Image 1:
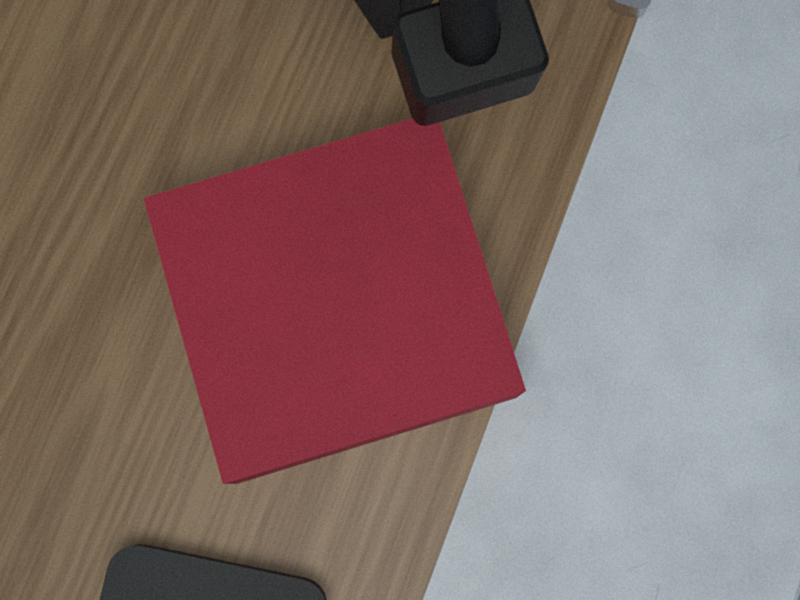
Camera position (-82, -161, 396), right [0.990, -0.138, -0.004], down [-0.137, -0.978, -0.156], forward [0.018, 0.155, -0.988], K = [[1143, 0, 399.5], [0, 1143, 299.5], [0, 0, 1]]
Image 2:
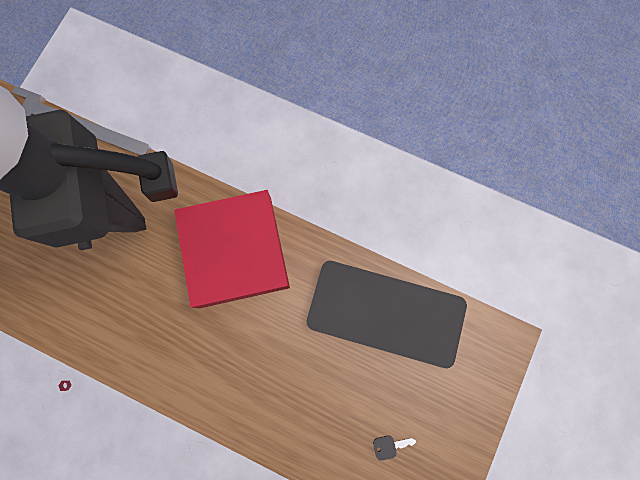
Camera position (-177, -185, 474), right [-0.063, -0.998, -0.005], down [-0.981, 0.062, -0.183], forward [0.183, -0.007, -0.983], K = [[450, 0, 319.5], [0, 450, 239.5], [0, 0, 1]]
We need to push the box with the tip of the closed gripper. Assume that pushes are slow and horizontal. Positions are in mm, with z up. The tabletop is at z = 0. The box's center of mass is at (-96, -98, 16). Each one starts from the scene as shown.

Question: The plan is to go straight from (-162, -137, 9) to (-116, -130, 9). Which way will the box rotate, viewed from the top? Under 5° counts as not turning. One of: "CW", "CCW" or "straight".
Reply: CCW

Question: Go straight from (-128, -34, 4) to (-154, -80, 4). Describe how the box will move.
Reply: It slides, and turns counterclockwise by about 25° (seen from above).

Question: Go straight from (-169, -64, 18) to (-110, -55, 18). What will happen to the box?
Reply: It slides, and turns clockwise by about 30° (seen from above).

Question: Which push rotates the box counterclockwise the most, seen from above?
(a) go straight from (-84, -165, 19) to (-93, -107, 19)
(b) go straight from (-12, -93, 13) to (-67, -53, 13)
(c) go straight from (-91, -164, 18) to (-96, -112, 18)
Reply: (b)

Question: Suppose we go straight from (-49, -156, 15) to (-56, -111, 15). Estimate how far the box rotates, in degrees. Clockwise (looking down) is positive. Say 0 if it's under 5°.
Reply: -19
